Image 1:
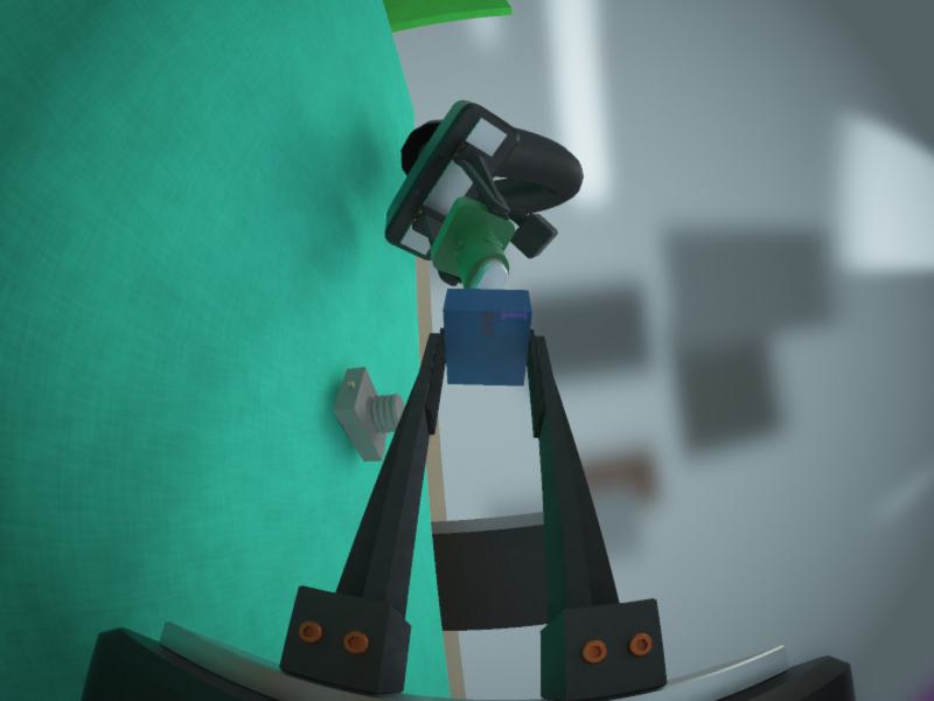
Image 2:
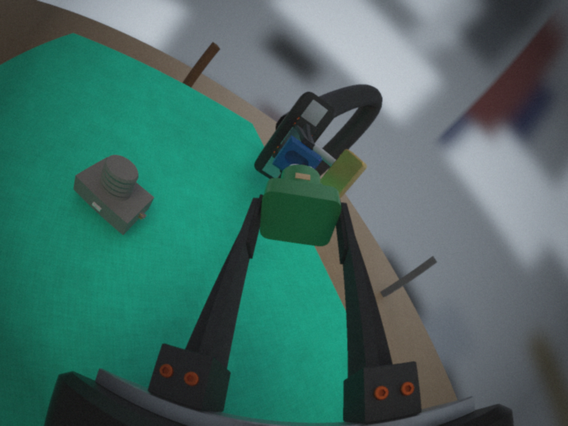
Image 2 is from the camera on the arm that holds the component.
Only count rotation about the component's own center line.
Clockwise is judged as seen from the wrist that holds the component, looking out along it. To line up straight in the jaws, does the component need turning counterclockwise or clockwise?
Counterclockwise
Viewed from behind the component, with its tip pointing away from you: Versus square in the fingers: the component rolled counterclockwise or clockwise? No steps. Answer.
Clockwise
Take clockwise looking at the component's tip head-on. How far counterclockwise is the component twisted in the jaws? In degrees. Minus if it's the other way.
7
